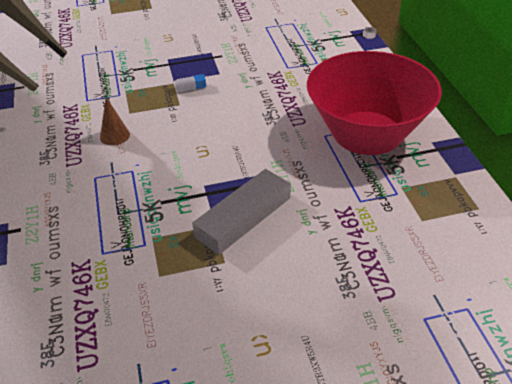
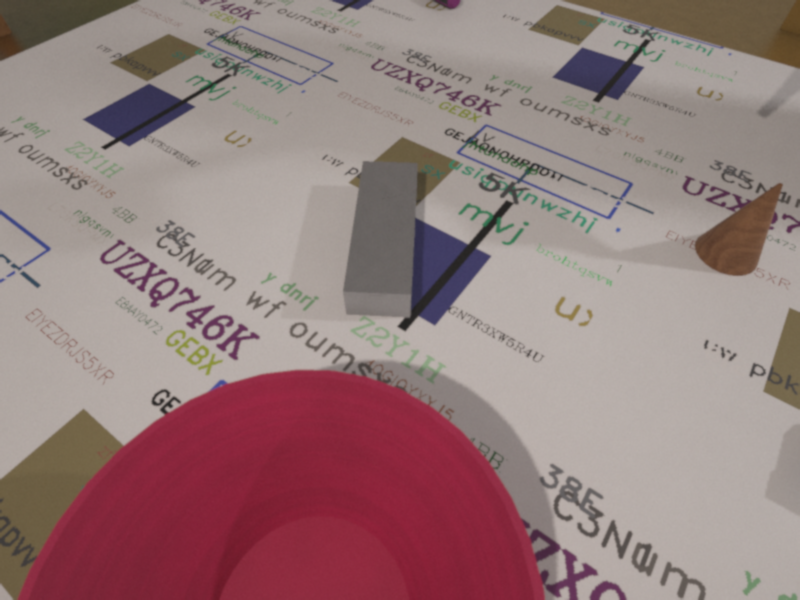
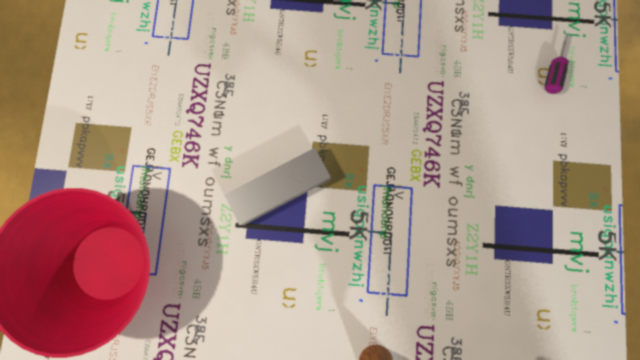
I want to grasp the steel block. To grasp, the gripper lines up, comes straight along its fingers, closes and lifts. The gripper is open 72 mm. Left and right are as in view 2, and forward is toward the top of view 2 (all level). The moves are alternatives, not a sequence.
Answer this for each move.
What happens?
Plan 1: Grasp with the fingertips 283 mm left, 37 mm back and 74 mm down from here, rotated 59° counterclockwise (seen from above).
The fingers miss it, and close on air.
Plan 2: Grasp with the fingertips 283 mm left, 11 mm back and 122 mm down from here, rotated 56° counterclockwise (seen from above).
A finger hits the table on the way in.
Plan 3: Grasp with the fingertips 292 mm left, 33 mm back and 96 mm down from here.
A finger hits the steel block on the way in.
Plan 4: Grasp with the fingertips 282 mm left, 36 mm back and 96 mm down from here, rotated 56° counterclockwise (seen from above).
It's held firmly, and lifts cleanly.
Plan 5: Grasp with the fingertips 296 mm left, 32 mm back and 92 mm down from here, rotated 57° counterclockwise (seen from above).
It's held firmly, and lifts cleanly.
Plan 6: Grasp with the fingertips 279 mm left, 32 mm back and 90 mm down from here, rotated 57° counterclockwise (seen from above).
It's held firmly, and lifts cleanly.
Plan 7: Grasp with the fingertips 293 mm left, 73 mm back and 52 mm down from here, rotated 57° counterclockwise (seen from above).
The fingers miss it, and close on air.
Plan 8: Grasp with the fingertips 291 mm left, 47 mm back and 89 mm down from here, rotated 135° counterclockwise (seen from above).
A finger hits the steel block on the way in.
